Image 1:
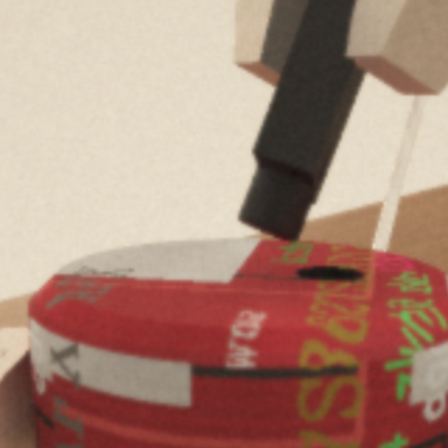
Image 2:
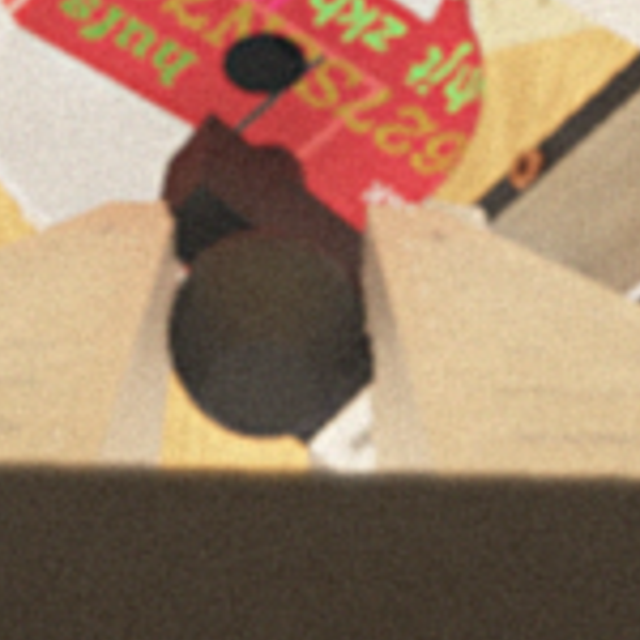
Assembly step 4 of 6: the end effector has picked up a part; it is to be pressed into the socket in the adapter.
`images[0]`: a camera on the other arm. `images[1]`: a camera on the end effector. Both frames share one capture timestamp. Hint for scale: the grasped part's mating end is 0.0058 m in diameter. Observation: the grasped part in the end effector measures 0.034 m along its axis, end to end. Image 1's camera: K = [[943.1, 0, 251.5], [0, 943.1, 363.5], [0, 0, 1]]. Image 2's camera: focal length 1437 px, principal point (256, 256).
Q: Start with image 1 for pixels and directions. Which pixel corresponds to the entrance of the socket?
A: (329, 273)
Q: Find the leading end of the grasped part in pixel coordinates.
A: (267, 231)
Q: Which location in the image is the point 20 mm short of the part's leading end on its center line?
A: (348, 18)
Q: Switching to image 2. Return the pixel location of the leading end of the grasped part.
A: (268, 176)
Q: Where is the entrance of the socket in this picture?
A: (264, 64)
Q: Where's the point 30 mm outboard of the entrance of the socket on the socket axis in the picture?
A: (275, 390)
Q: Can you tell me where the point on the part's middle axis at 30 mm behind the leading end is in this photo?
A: (263, 360)
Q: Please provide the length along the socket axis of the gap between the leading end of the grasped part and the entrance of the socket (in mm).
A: 5 mm
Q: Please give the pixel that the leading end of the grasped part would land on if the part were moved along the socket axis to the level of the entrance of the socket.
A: (267, 133)
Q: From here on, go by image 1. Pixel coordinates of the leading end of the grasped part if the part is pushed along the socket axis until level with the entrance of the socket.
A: (266, 282)
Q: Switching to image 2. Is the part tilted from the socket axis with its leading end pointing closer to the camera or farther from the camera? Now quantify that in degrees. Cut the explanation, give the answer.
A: farther, 25 degrees
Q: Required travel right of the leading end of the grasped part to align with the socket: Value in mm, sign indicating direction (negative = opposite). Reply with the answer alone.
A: 0
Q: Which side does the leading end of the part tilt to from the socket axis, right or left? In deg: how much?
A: right, 1 degree
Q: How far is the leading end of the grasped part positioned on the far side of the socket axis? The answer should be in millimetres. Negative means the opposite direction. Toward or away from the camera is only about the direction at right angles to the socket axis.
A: +7
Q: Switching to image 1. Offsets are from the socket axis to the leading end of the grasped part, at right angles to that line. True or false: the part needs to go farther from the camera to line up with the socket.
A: True
